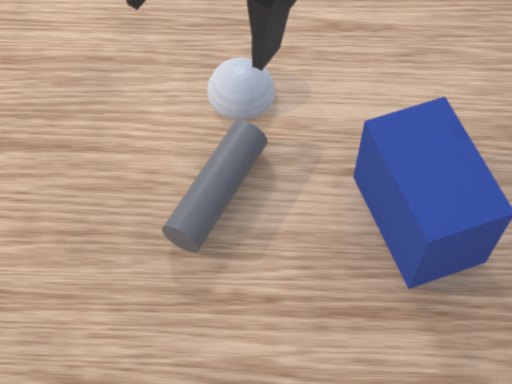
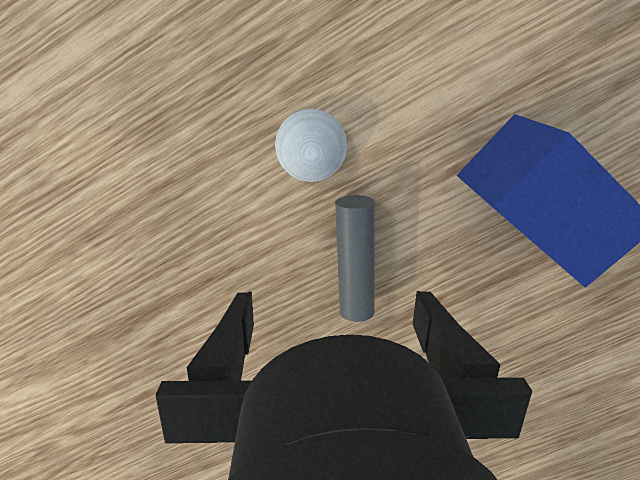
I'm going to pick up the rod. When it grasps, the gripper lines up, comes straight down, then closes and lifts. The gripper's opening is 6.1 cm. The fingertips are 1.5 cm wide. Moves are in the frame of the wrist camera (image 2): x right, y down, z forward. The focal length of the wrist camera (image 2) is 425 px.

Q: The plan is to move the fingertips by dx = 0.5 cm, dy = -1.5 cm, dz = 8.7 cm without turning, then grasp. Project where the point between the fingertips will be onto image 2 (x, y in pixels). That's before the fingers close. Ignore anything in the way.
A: (337, 259)

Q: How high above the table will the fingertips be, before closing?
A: 1.2 cm

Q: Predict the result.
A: It's held firmly, and lifts cleanly.

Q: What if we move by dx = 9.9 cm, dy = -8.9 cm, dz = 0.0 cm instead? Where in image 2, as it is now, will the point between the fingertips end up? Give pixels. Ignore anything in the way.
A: (595, 73)

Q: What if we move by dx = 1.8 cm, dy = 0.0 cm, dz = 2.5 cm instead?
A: (374, 298)

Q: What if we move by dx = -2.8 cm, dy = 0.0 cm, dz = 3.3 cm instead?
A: (269, 296)
